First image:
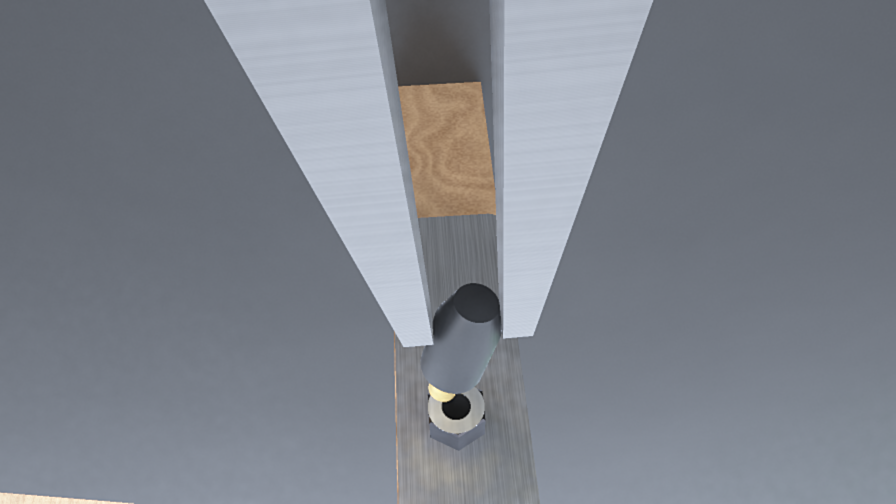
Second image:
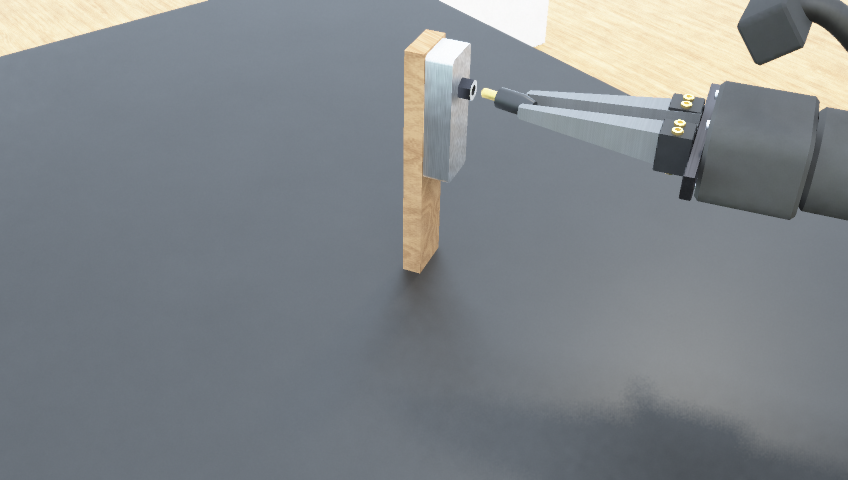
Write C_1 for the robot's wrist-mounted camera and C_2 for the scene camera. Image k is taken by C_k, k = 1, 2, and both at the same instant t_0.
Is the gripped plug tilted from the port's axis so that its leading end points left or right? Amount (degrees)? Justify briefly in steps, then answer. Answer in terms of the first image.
Leading end at [441, 390]
30 mm back along its center line: [473, 311]
If it were straight, that would be at [436, 309]
The difference has a component of 36.5 px right
At about 6.06 px/mm, that's 36.5 / 6.06 = 6.0 mm
Its tail end leans asin(6.0 / 30) = 12° that way, so its leading end points left
=> left, 12 degrees
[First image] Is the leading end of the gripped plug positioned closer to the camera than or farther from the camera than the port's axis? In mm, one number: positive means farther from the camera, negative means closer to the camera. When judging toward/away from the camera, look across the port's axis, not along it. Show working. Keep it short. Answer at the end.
The first image: leading end at [441, 390], port at [456, 406]
The second image: leading end at [482, 92], port at [473, 90]
Let g be the gap along the axis, d the offset away from the first image's camera, and s the offset to the right in the first image
s ≈ -2.8 mm
In the first image it looks 3.1 mm out along the axis: 0.42 g + 0.91 d + 0.02 s = 3.1
In the second image it looks 5.3 mm out along the axis: 0.96 g + 0.14 d - 0.26 s = 5.3
Solving: g = 4.6 mm, d = 1.4 mm
=> 1.4
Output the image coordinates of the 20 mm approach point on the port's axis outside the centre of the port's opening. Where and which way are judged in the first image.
[455, 358]
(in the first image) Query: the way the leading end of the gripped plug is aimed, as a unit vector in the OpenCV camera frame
[-0.18, 0.59, 0.79]
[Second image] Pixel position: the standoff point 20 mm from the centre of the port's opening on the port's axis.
[507, 97]
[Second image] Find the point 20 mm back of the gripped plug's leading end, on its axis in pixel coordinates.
[513, 102]
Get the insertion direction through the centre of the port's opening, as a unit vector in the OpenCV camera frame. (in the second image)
[-0.92, -0.24, 0.31]
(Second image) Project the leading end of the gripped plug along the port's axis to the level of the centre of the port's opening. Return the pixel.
[475, 90]
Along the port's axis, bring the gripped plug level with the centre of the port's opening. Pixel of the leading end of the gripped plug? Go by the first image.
[442, 400]
